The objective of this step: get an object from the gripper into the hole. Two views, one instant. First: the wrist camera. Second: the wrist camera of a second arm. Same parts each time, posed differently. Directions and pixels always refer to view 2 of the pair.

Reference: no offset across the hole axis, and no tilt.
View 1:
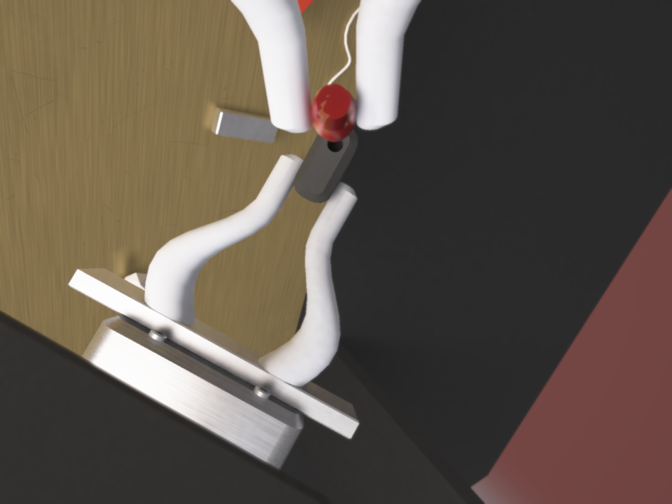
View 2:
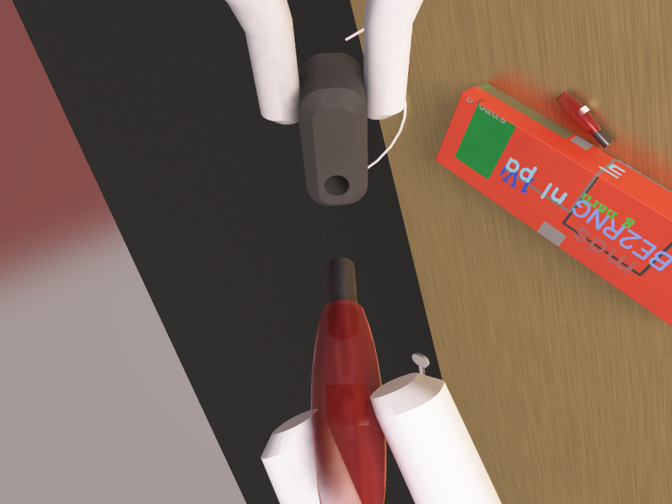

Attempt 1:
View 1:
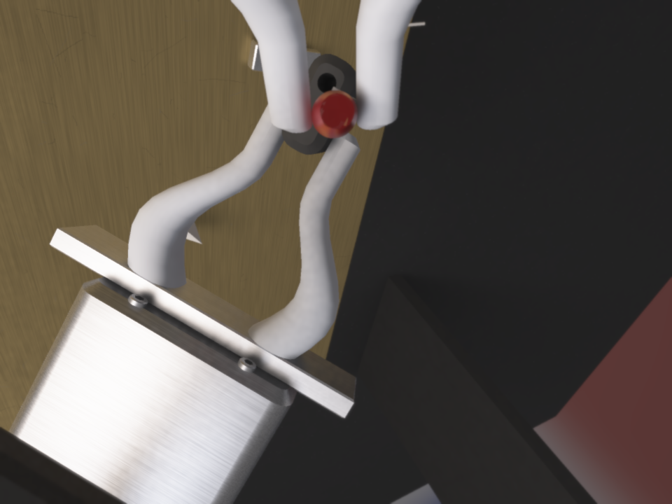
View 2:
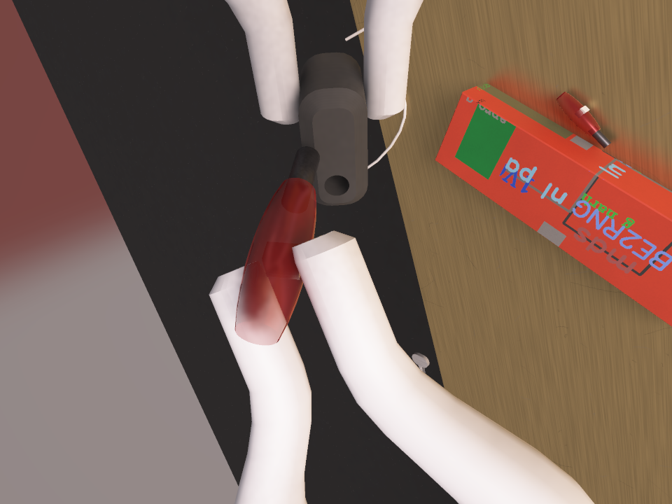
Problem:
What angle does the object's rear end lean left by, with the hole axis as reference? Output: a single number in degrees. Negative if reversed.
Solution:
9.8
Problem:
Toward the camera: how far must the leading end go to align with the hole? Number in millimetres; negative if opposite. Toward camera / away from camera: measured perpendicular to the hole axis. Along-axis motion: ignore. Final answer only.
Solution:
-7.0
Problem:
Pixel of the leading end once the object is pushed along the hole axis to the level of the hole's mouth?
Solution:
(308,154)

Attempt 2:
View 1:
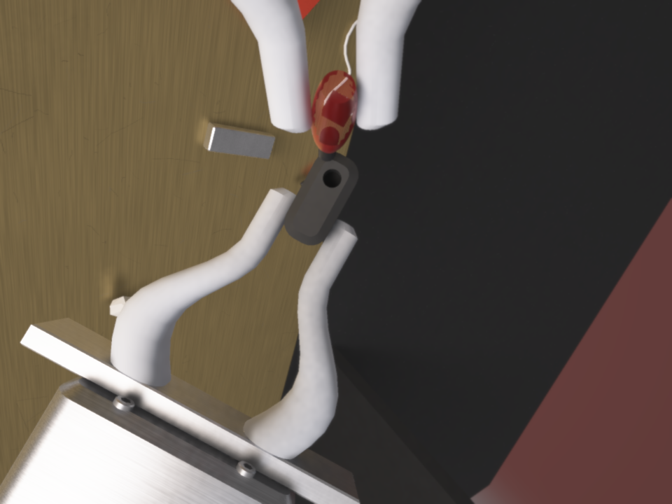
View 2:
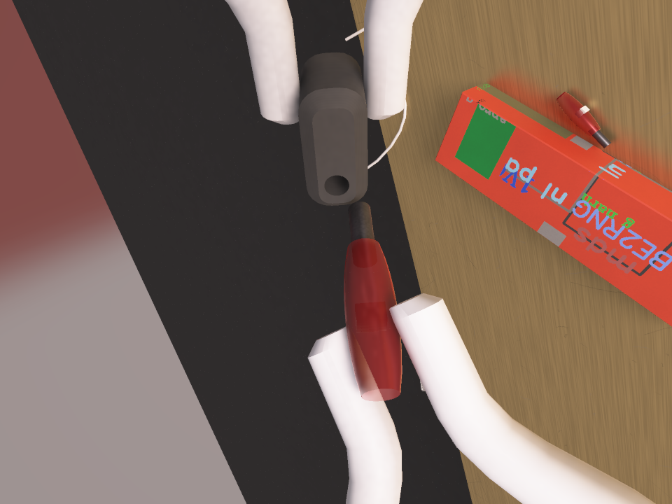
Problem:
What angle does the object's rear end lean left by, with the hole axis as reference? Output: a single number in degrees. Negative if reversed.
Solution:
-1.2
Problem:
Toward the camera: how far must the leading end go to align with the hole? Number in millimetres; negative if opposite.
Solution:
4.8
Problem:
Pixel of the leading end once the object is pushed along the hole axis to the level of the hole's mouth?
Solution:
(358,204)

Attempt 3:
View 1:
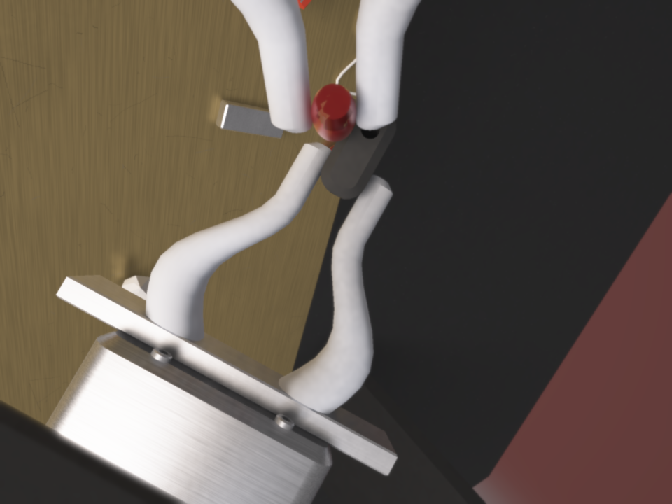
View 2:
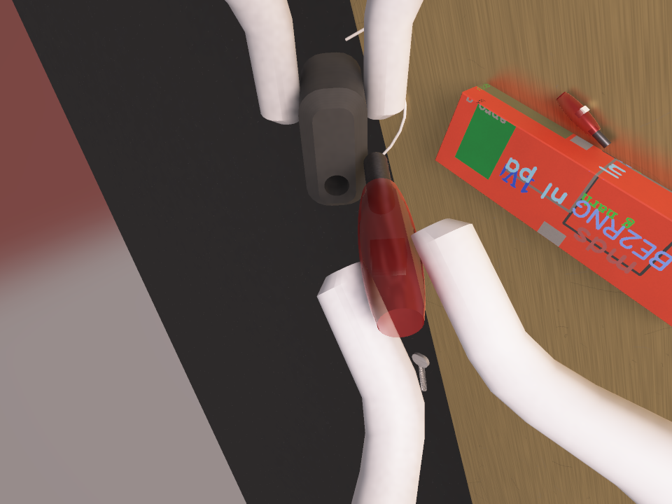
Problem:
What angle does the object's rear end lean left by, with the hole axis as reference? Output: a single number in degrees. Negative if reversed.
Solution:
0.0
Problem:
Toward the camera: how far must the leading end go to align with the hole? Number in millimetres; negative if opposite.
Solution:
-4.8
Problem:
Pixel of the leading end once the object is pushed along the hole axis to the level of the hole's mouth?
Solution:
(375,160)

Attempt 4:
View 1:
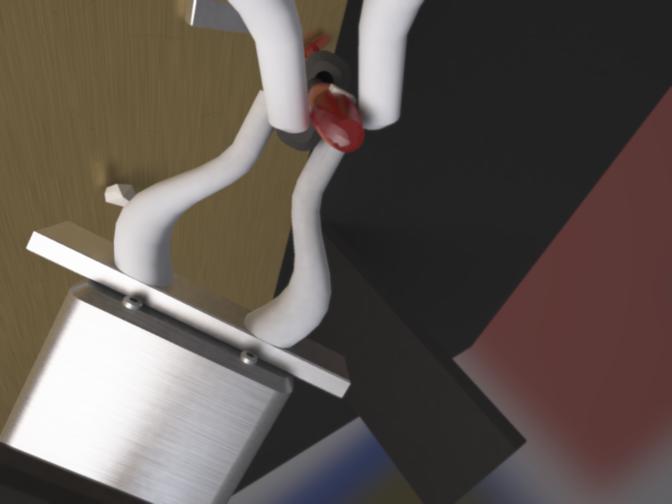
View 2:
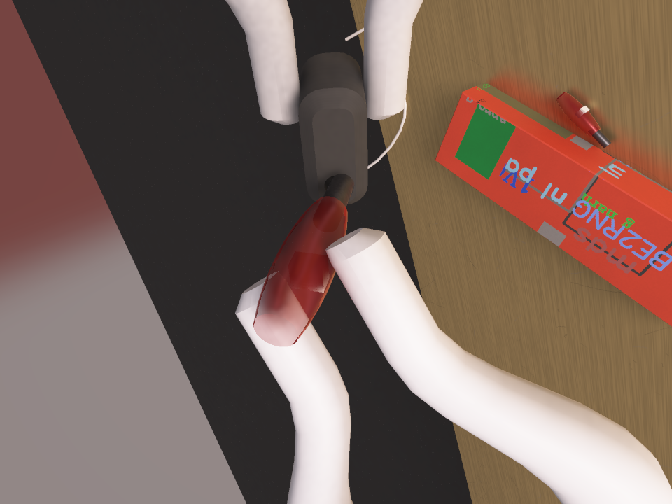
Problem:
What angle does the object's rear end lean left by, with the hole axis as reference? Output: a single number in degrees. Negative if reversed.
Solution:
15.3
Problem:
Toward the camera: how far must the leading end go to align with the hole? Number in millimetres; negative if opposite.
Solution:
-2.1
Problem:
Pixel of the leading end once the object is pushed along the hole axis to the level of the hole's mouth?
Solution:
(342,176)
